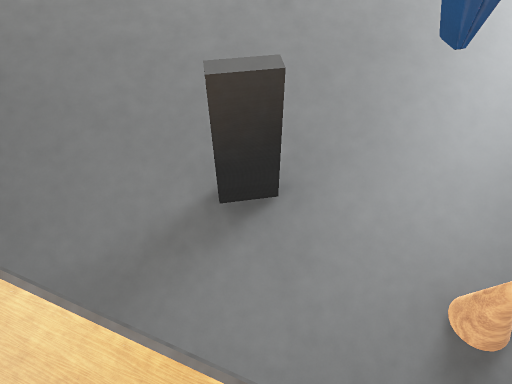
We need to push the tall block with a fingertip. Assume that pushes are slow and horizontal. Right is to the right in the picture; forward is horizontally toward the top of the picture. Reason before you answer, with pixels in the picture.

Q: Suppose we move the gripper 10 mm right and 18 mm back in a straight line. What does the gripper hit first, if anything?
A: Path of the gripper's tip: (451, 44) to (484, 60)
Height above the table: 165 mm to 165 mm
Nothing is in the way.
Answer: Nothing
